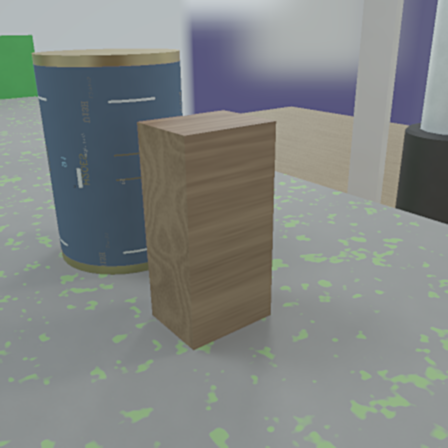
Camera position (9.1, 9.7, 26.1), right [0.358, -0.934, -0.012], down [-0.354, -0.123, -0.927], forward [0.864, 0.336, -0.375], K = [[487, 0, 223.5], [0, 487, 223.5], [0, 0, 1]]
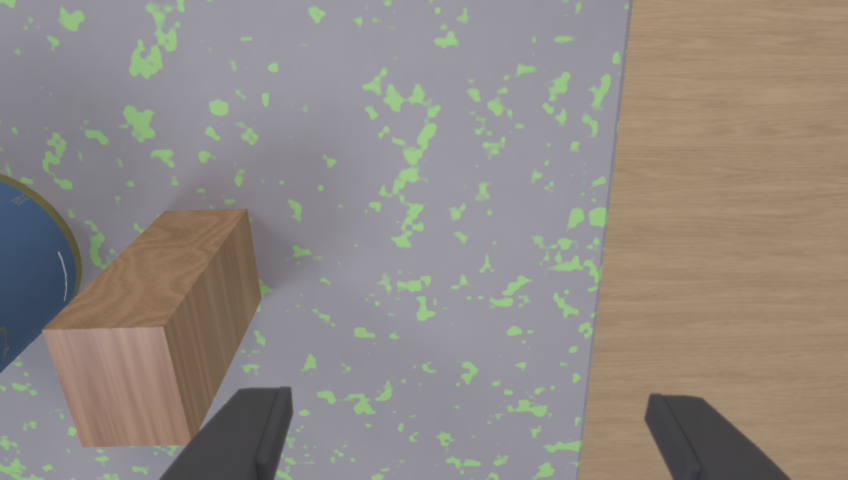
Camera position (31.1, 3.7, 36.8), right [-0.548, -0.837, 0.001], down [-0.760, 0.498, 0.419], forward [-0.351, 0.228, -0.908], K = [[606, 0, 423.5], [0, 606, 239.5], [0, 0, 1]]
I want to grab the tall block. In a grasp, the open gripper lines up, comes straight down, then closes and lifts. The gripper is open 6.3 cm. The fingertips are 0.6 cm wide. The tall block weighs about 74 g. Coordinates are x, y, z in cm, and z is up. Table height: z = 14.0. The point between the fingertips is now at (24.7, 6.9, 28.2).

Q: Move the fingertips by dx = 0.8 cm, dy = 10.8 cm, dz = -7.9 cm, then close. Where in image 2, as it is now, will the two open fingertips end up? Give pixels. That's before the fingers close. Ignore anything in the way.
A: (67, 369) and (257, 372)

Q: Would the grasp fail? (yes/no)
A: no
